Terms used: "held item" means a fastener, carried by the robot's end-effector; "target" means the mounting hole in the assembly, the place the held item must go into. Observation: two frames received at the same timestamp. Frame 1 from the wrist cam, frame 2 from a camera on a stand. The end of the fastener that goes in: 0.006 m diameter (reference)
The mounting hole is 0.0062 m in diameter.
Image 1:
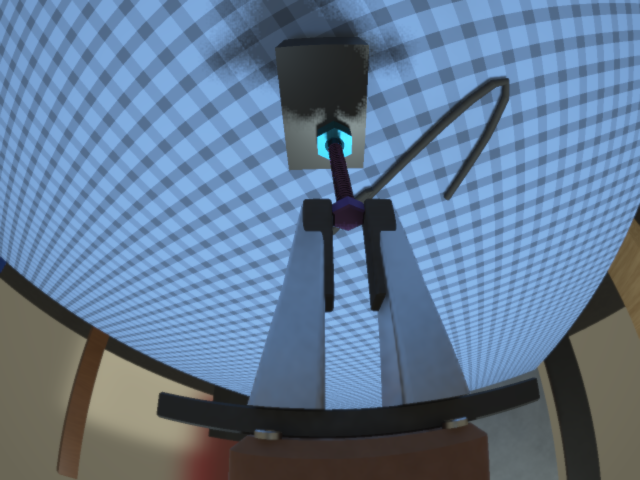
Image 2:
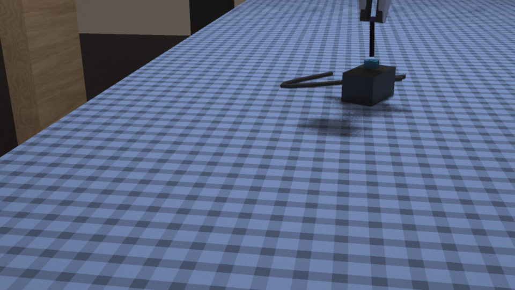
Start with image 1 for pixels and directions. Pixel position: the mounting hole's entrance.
x=334, y=145
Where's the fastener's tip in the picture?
x=335, y=149
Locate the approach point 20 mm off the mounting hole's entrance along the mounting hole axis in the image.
x=336, y=171
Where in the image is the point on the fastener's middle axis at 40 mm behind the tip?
x=347, y=213
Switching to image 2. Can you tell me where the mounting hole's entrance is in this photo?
x=371, y=60
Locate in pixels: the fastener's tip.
x=371, y=56
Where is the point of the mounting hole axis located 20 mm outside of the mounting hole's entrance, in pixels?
x=372, y=42
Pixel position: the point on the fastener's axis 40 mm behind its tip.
x=372, y=19
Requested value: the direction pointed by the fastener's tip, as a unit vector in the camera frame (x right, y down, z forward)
[0.05, 0.94, 0.32]
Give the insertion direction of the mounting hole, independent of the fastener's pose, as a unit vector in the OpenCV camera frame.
[0.01, 0.94, 0.35]
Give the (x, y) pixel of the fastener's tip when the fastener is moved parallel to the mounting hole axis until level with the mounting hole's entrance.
x=371, y=60
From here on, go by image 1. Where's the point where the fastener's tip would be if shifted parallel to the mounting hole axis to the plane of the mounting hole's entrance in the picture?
x=334, y=144
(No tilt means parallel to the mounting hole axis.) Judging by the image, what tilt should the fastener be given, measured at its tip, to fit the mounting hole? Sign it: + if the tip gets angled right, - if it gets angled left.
3°
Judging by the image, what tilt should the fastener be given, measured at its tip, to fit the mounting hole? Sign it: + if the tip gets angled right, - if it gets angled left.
3°
